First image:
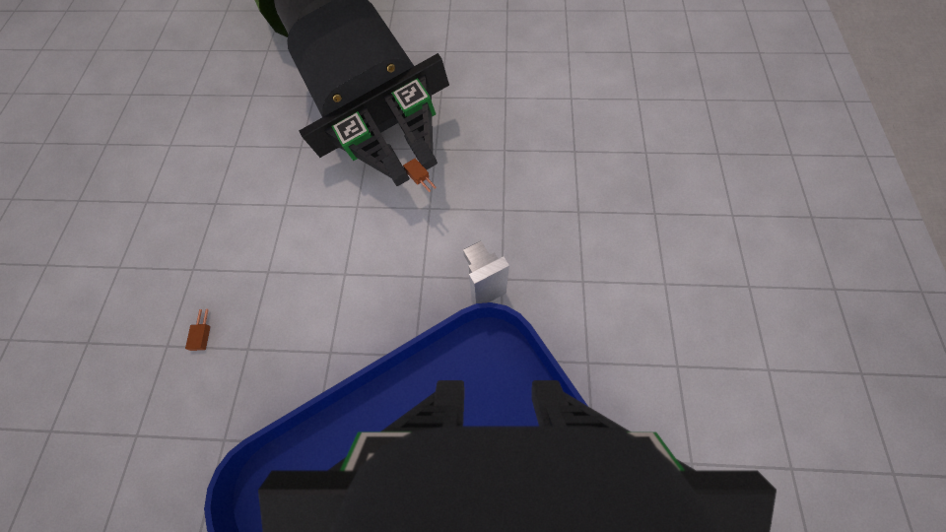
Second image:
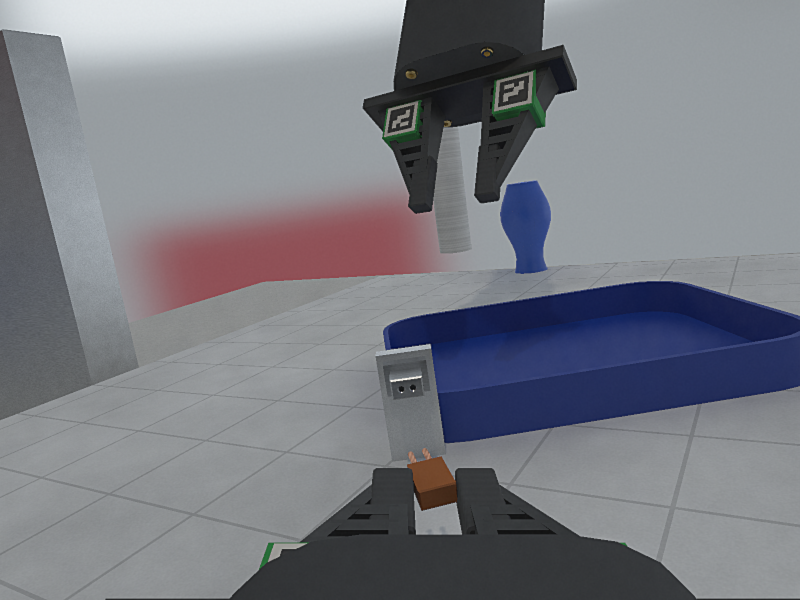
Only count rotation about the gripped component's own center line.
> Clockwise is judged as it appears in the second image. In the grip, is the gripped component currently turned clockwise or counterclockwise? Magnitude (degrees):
10 deg counterclockwise
